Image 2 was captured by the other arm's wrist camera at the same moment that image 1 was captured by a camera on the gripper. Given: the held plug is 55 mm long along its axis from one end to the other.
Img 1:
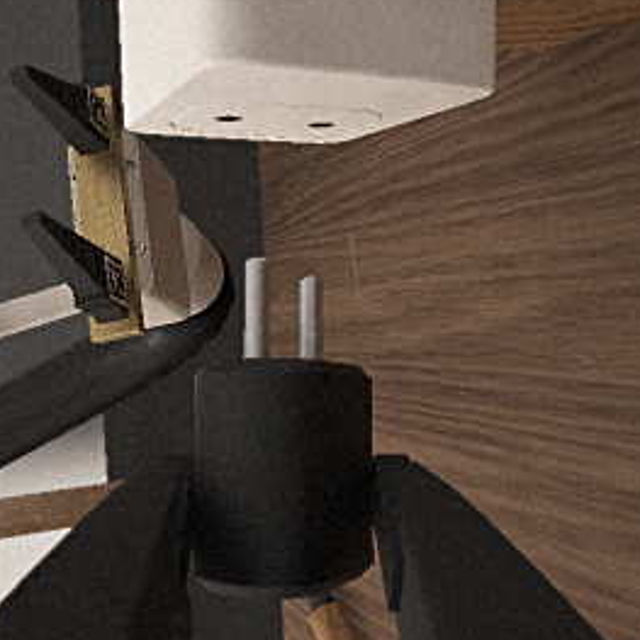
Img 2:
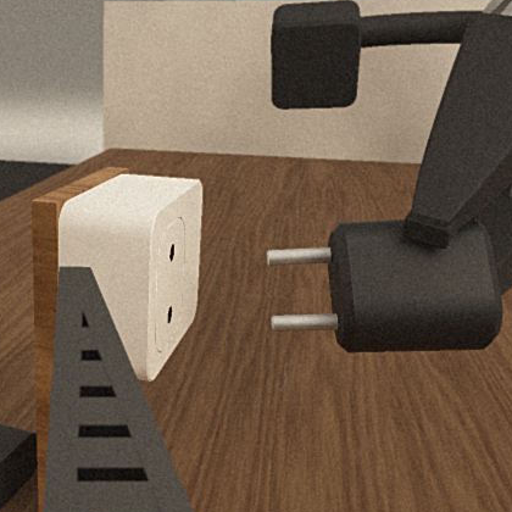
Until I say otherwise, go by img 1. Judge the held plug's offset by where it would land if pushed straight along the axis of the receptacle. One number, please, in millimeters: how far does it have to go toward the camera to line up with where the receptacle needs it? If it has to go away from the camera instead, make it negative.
-4 mm

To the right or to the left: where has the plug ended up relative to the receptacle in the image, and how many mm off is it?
To the right, 1 mm

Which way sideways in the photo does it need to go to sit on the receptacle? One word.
left

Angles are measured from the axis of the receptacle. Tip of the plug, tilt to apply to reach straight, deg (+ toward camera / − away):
13°

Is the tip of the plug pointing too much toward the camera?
No
